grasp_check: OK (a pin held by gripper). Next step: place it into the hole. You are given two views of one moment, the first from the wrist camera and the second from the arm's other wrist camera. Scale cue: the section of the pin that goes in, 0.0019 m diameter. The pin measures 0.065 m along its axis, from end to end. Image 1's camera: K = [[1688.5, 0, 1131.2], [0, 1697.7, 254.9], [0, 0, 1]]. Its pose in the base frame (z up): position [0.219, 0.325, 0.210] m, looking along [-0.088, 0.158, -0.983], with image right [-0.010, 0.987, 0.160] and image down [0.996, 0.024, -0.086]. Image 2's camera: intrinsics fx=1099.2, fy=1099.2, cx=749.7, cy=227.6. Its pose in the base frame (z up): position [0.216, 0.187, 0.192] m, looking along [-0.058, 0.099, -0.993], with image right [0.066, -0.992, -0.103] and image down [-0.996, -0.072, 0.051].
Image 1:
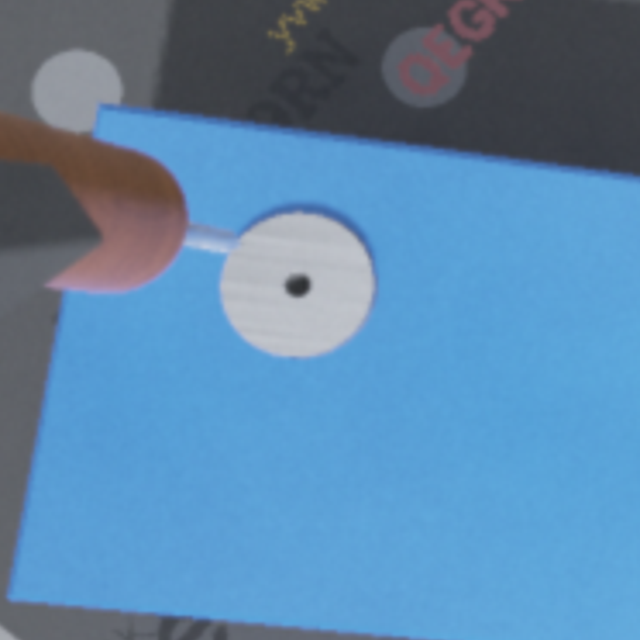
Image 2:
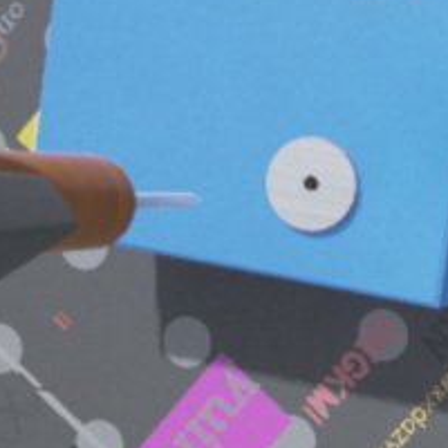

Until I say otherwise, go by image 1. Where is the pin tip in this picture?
(240, 243)

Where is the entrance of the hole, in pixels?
(297, 284)

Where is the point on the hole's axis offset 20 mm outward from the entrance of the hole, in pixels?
(222, 268)

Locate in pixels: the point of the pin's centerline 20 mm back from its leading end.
(126, 222)

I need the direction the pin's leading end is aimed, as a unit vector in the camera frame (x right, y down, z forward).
[-0.11, 0.07, 0.99]

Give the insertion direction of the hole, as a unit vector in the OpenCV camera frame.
[-0.16, 0.09, 0.98]

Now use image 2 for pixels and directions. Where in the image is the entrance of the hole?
(310, 184)

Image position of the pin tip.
(200, 199)

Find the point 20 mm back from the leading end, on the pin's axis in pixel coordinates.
(102, 201)

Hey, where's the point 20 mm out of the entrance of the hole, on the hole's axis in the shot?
(235, 185)

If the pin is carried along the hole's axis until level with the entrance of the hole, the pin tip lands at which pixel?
(294, 195)

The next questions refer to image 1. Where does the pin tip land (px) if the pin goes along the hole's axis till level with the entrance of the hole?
(326, 265)

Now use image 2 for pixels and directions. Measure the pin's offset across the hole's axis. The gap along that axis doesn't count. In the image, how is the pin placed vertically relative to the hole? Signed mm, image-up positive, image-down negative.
-1.7 mm

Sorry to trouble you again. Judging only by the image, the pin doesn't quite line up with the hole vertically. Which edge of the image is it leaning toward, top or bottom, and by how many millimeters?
Bottom, 1.7 mm

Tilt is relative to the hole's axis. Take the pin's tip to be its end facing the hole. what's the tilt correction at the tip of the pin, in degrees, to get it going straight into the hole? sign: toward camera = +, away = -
+3°

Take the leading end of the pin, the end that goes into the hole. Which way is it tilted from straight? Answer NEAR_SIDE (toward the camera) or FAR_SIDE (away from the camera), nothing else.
FAR_SIDE

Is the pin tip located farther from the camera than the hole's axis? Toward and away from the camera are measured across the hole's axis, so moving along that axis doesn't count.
Yes

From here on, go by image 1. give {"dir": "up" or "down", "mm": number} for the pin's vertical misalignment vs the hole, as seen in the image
{"dir": "up", "mm": 2.4}

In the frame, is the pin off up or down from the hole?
up

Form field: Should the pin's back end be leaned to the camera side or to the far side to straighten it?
The back end should be leaned 3° to the camera side.
